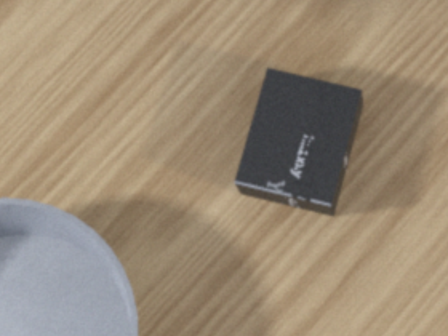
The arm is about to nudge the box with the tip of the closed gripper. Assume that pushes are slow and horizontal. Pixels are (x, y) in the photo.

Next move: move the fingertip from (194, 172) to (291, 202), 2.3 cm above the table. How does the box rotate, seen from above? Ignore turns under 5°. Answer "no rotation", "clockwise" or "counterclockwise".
counterclockwise
